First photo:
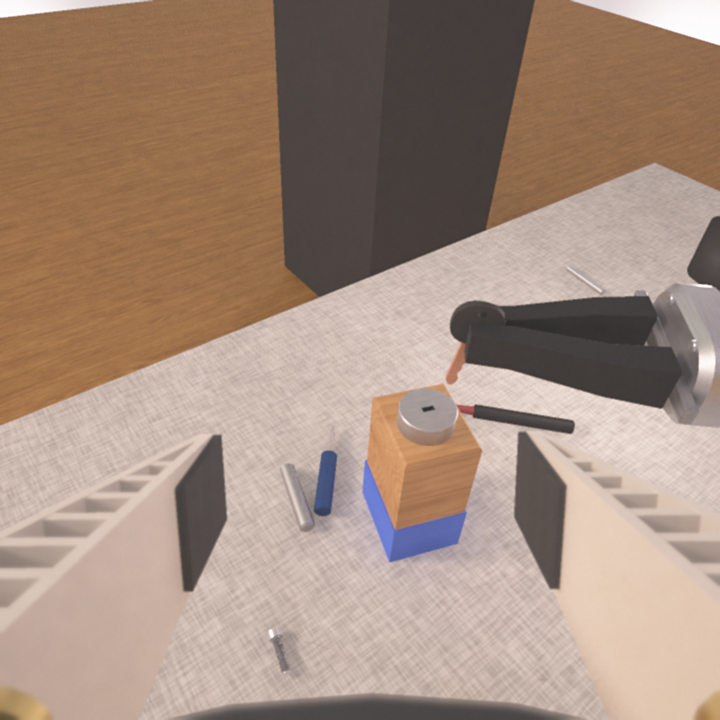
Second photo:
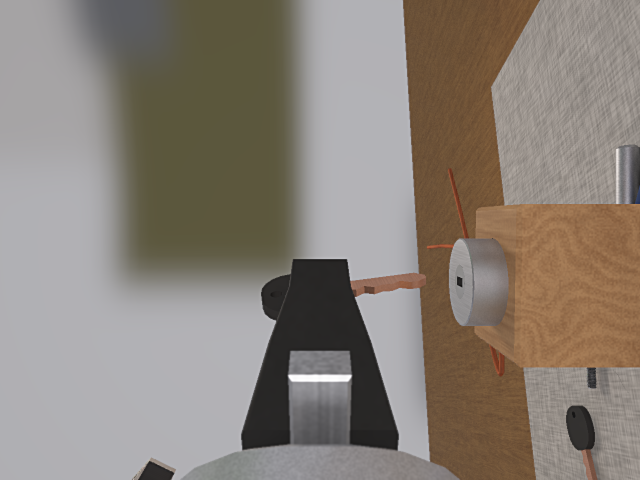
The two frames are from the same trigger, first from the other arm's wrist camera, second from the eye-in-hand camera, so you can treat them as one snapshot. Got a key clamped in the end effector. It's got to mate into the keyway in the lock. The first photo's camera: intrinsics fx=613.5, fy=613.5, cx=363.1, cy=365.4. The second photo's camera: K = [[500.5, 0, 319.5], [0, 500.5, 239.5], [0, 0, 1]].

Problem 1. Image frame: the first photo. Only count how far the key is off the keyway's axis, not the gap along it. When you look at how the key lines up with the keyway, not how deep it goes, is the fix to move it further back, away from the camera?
No

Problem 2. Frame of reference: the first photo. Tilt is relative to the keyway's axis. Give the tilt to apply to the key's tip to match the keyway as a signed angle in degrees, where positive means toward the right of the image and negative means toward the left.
+9°

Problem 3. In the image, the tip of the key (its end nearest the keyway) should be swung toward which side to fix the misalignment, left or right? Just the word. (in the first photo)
right

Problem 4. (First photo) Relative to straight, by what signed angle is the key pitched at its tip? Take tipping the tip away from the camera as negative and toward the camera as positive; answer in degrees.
-2°

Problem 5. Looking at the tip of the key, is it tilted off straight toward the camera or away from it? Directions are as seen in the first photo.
Away

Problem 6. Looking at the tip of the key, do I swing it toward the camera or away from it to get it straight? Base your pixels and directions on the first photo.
Toward

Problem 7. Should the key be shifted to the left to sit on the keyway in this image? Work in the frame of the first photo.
Yes

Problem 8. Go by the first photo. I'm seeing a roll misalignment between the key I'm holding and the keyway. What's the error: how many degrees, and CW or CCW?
22° CW
